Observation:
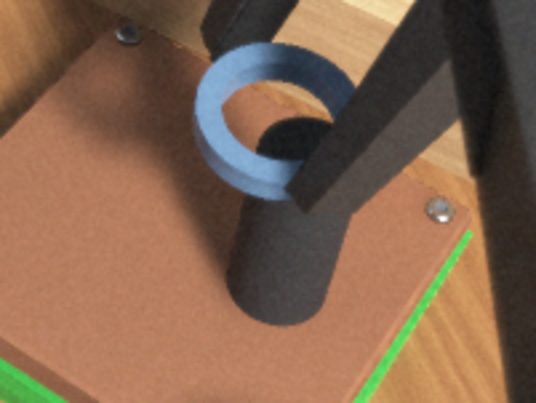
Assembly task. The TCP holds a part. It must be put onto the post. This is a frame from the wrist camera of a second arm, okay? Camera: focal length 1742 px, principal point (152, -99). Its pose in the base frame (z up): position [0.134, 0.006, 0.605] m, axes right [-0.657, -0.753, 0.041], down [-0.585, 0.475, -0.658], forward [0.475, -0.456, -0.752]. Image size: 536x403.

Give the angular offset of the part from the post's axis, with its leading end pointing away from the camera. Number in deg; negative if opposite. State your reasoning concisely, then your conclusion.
Leading end at (276, 129)
10 mm back along its center line: (285, 95)
If it were straight, that would be at (286, 90)
The difference has a component of 4.3 px closer to the camera
At about 4.33 px/mm, that's 4.3 / 4.33 = 1.0 mm
Its rear end leans asin(1.0 / 10) = 6° that way, so its leading end points farther from the camera
So: 6

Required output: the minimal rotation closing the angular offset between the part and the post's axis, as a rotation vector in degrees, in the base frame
[5, 3, 0]

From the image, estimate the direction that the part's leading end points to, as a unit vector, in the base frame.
[0.02, 0.05, -1.00]

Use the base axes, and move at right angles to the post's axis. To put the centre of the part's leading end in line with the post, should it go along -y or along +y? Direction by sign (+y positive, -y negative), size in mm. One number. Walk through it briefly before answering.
Move right ≈ 7.1 mm, along [-0.84, -0.55, -0.04]
Move farther from the camera ≈ 1.5 mm, along [0.55, -0.83, -0.13]
y: 7.1 × -0.55 + 1.5 × -0.83 = -5.2 mm
So: -5.2
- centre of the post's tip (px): (313, 151)
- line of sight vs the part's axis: 36 deg

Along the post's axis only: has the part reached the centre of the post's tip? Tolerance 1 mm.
no
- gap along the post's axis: 4.7 mm
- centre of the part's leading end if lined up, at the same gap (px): (318, 133)
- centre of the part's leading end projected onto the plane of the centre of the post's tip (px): (272, 146)
